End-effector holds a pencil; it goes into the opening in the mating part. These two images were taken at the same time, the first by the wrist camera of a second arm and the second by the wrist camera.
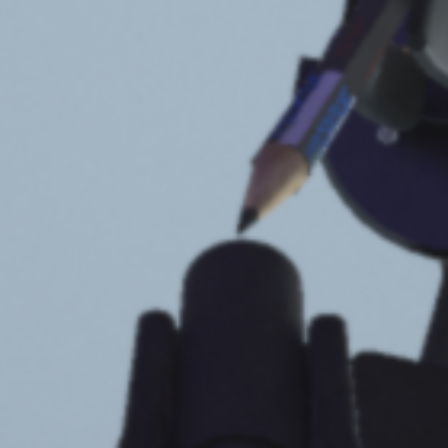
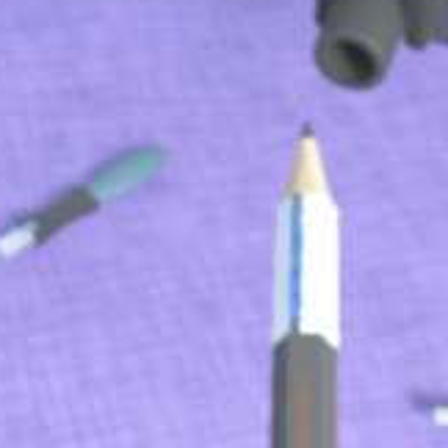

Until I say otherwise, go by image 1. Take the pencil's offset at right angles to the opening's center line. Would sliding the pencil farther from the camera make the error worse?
Yes
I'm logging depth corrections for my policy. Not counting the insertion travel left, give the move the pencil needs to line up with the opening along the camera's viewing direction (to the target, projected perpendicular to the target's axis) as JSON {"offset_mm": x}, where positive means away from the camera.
{"offset_mm": -5}
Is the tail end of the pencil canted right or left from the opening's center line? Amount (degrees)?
right, 18°
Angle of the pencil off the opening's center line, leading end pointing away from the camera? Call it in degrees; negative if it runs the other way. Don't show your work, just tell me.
1
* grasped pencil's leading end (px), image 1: [239, 231]
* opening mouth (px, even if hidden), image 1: [242, 288]
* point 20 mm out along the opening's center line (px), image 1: [244, 192]
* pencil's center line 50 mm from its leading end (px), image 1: [345, 66]
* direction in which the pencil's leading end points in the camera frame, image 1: [-0.34, 0.38, -0.86]
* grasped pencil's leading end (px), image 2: [307, 122]
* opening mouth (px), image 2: [348, 62]
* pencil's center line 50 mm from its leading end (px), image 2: [303, 415]
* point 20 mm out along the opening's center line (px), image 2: [308, 150]
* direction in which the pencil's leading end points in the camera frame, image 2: [0.03, -0.85, 0.53]
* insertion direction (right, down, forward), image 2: [0.34, -0.80, 0.50]
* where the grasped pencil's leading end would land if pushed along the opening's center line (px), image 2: [346, 38]
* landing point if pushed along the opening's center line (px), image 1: [236, 327]
